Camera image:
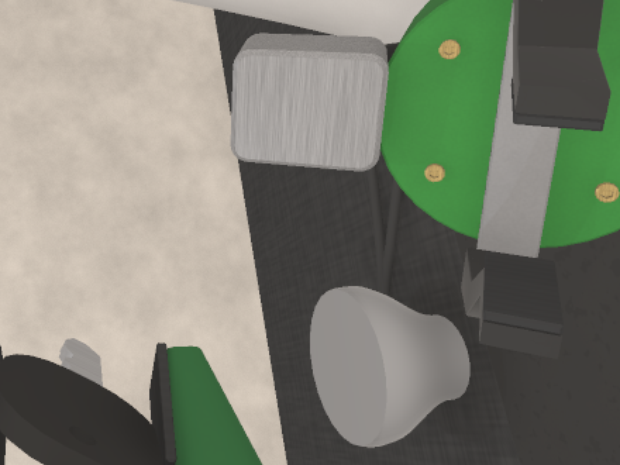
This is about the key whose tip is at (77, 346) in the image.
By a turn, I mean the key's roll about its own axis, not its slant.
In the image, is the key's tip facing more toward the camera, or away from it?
Away
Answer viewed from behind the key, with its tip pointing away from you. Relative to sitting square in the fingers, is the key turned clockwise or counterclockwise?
Clockwise
